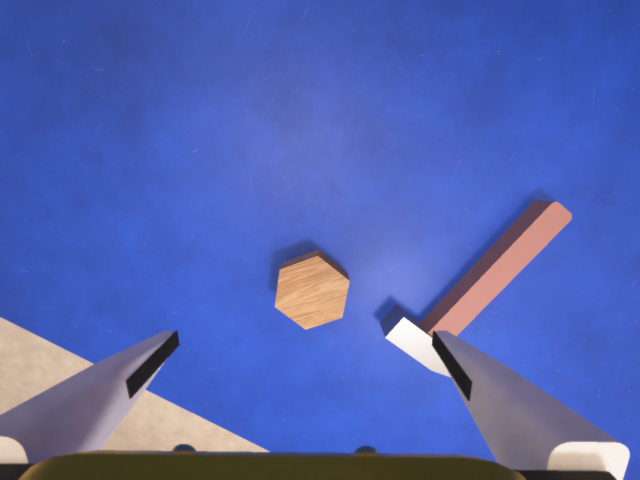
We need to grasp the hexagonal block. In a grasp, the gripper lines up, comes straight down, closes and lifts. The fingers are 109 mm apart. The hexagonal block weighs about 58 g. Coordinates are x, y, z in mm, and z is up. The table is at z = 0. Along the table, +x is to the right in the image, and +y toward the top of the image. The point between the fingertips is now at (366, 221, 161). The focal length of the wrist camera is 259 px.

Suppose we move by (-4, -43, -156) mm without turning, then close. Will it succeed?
Yes.
